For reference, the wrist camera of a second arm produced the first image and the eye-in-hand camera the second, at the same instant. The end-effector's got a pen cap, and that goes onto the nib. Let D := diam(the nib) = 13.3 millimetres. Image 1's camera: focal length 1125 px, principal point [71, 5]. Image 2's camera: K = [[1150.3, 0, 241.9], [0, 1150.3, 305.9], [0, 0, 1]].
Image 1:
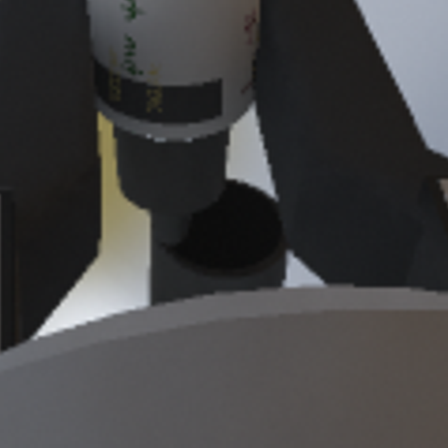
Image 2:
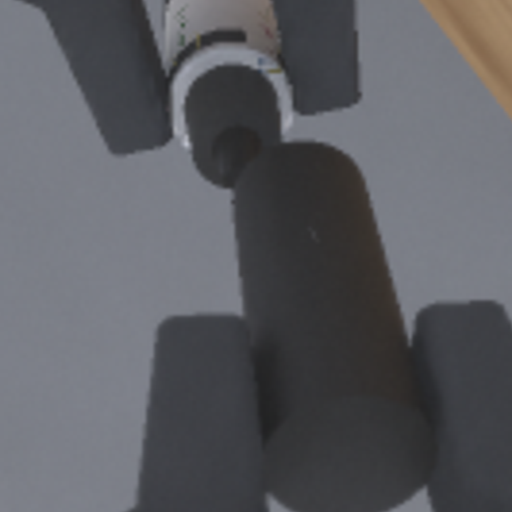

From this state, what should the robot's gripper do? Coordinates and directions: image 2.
Swing the pen cap's back end 3° towards the camera, pivoting on its leading end. Shift the pen cap 6.6 mm left and 2.9 mm towards the camera. Then push it straight on.
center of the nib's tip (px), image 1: [170, 232]
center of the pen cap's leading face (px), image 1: [220, 223]
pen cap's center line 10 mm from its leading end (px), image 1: [216, 280]
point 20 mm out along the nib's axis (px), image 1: [169, 350]
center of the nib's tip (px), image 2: [241, 179]
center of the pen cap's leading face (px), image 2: [299, 198]
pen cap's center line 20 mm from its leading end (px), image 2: [318, 297]
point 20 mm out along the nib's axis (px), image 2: [253, 267]
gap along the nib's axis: 2.1 mm
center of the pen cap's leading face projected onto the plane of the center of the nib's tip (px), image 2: [297, 189]
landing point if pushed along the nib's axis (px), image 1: [221, 210]

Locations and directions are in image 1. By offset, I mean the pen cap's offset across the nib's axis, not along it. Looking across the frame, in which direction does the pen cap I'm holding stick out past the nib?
To the right.

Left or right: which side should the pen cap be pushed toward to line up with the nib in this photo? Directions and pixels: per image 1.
left
